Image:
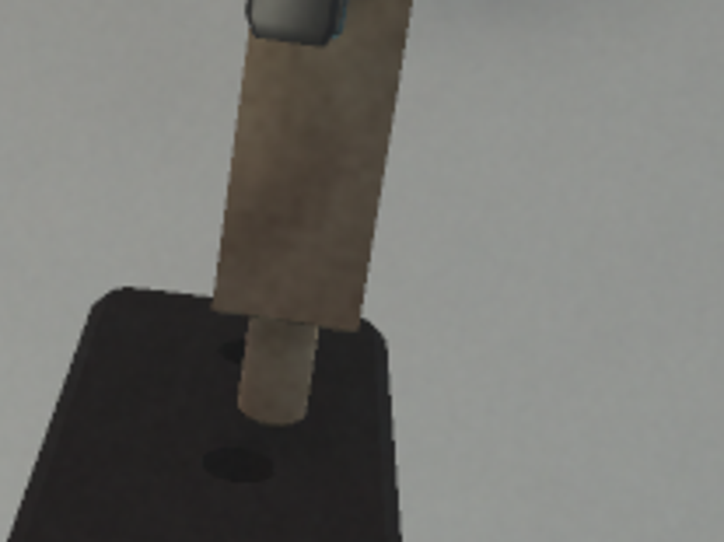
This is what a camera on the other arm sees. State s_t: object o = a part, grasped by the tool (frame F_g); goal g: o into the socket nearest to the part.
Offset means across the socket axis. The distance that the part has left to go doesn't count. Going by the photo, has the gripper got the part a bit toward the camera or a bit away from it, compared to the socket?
A bit away from the camera, 5.7 mm.
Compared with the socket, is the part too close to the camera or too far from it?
Too far
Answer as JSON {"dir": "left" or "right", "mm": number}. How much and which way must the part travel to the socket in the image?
{"dir": "left", "mm": 2.6}
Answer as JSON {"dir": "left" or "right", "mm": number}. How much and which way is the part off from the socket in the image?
{"dir": "right", "mm": 2.6}
